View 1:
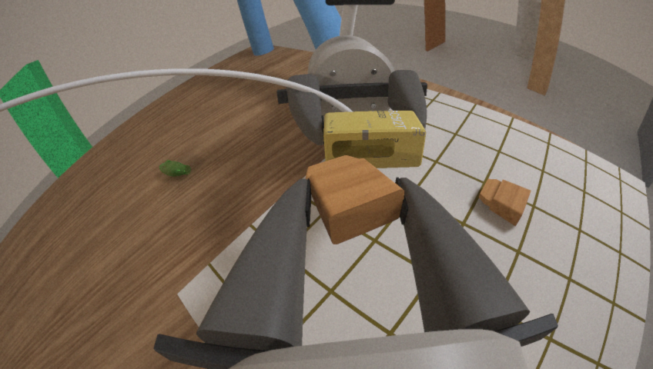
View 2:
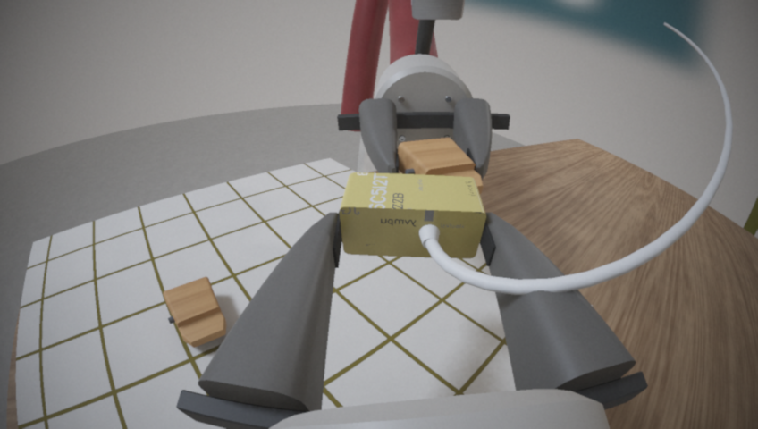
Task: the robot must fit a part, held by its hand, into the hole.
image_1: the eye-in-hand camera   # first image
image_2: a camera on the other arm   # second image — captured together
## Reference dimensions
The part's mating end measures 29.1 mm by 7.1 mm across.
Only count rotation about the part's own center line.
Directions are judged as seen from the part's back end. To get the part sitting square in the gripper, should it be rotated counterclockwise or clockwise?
Clockwise
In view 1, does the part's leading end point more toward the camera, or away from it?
Away
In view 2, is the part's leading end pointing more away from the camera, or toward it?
Toward
